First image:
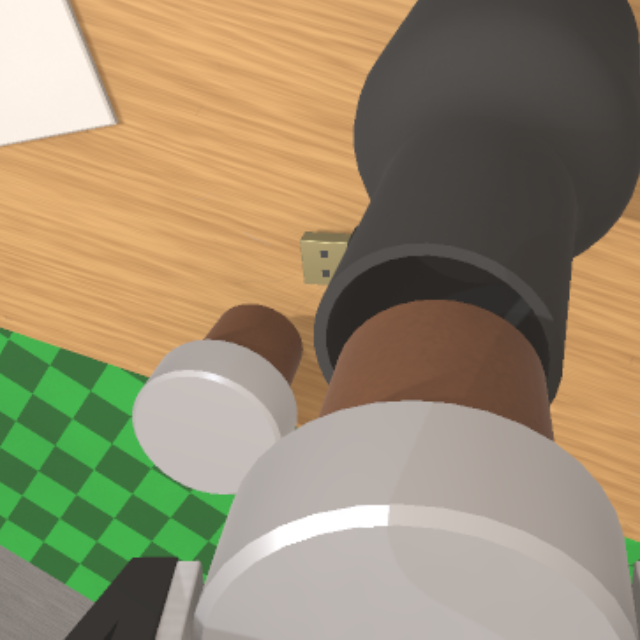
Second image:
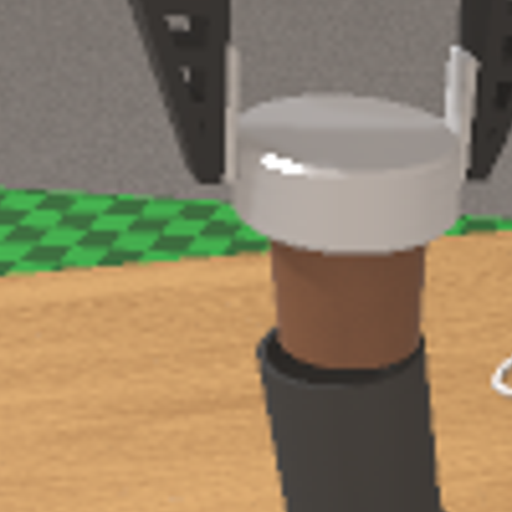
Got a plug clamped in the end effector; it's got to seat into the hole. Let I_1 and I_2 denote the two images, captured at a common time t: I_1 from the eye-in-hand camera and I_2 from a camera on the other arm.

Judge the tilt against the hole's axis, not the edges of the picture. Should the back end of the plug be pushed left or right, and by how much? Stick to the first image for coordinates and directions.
Left, 6°

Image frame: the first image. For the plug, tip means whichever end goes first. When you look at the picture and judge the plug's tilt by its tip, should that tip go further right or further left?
The tip should go further right.

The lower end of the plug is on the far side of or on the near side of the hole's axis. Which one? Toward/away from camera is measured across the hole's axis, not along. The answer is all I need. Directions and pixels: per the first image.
far side

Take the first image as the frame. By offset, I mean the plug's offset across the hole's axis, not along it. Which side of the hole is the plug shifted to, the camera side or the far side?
The far side, 2 mm.

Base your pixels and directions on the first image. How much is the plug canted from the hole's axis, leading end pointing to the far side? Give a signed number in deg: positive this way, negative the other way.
1

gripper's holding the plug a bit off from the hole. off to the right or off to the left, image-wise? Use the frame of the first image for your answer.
to the right

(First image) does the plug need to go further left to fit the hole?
yes
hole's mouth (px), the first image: (435, 353)
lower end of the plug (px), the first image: (439, 388)
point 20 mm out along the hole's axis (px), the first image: (399, 478)
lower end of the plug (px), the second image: (350, 336)
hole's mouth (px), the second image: (341, 345)
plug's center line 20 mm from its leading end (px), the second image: (348, 228)
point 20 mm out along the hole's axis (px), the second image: (326, 241)
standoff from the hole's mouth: 3 mm
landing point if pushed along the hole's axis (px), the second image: (352, 350)
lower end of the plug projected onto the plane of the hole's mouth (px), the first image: (444, 372)
